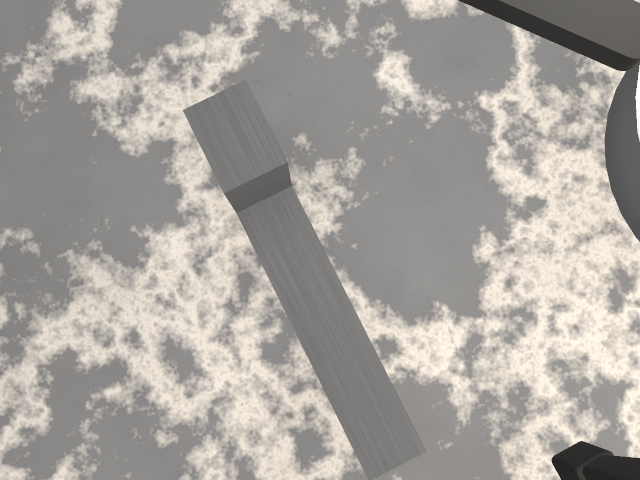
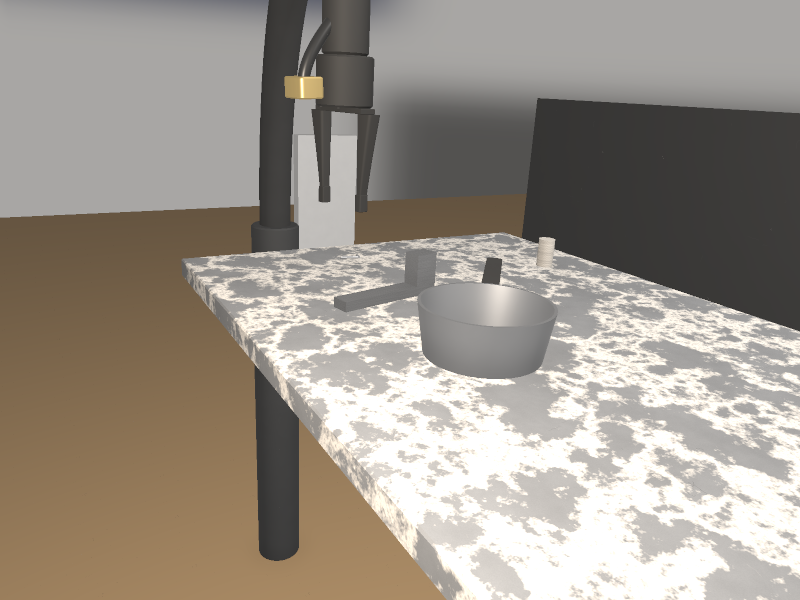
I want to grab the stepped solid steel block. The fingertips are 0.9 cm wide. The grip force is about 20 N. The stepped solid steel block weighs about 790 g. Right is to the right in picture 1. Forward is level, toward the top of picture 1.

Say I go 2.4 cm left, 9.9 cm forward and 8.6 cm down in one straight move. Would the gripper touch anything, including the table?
No.
